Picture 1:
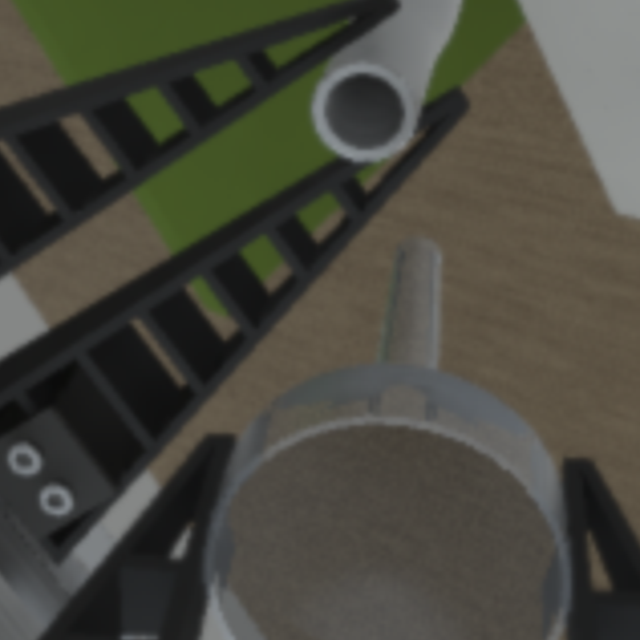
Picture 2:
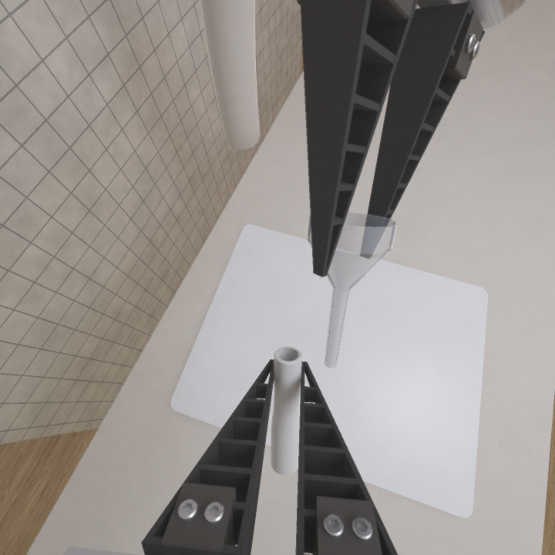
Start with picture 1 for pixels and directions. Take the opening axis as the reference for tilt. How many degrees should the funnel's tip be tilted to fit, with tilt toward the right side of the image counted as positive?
3°

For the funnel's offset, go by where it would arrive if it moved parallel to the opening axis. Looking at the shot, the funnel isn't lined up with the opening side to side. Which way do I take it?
Left

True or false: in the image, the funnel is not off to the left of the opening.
True

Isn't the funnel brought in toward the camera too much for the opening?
No

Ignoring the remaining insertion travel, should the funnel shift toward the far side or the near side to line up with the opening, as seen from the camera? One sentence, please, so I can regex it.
It should shift toward the near side.
